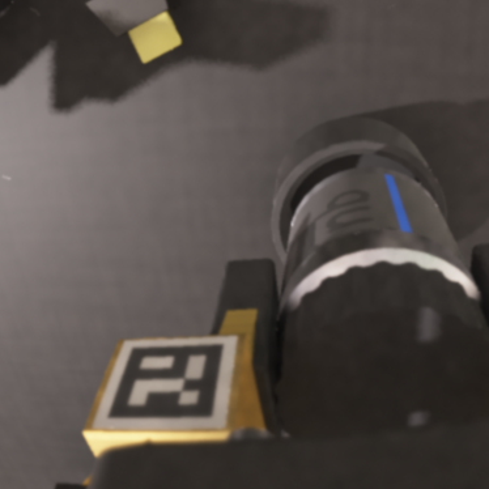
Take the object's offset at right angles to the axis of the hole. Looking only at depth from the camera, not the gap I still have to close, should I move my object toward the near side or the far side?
Toward the far side.

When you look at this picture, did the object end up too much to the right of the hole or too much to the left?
right

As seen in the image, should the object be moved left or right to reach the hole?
Left

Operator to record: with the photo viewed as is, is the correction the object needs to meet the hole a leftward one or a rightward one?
Leftward

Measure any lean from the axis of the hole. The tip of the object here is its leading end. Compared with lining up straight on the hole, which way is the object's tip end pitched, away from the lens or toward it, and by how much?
Away from the lens, 2°

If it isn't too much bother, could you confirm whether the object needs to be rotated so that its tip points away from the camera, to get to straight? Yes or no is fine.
No

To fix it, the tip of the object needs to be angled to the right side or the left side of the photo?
It needs to be angled to the left side.
